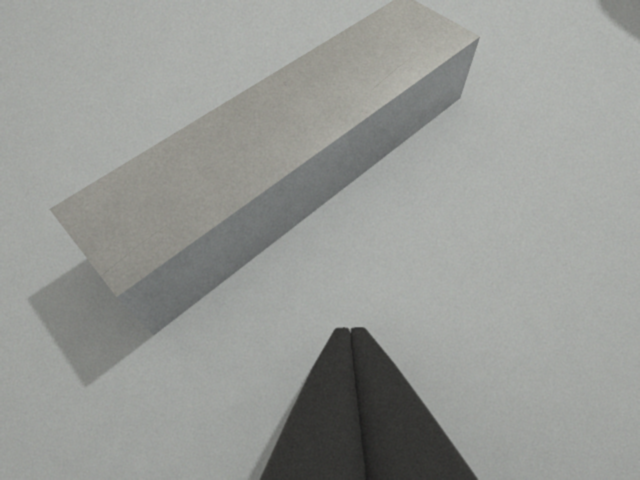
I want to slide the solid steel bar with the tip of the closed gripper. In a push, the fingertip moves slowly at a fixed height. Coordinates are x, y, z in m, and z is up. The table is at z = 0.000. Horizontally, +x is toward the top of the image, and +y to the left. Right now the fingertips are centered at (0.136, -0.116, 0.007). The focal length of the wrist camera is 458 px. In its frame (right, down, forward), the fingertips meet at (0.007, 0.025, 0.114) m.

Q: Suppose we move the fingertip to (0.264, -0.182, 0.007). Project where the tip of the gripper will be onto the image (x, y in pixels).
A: (507, 23)

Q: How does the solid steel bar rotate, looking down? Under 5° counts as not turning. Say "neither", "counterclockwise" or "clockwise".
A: neither

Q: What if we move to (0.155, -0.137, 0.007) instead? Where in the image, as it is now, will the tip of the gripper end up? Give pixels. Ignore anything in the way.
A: (426, 273)
